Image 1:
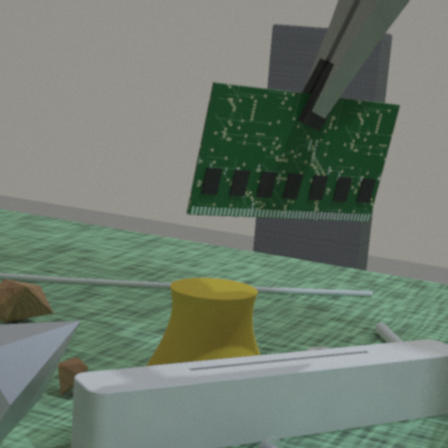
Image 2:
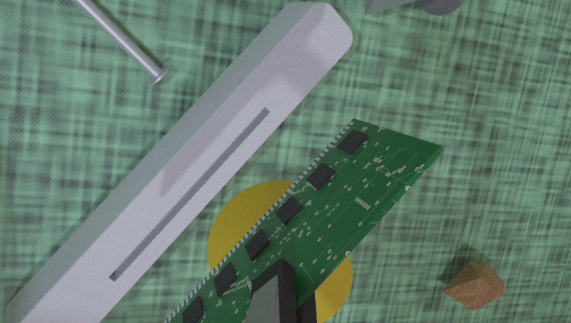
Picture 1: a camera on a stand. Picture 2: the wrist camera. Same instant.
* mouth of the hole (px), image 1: (283, 359)
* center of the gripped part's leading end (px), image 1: (282, 218)
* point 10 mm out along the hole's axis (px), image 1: (285, 339)
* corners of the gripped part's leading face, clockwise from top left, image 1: (191, 213), (363, 220), (365, 222), (193, 215)
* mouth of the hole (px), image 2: (190, 193)
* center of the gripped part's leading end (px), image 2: (251, 230)
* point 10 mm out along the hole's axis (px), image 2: (196, 200)
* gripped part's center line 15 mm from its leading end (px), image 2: (260, 245)
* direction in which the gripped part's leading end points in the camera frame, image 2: [-0.23, -0.18, 0.96]
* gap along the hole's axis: 70 mm
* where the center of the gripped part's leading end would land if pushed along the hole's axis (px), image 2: (200, 171)
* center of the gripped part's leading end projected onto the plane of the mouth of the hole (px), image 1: (269, 364)
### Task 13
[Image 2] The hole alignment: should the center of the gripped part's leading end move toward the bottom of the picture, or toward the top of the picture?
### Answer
down
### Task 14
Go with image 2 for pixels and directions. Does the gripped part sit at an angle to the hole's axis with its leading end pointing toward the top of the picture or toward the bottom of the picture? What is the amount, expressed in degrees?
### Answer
5° down
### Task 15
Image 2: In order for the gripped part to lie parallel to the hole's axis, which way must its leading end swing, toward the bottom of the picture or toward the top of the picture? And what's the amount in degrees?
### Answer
5° up
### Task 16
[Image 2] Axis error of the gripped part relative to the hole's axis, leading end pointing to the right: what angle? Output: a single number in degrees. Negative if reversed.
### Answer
9
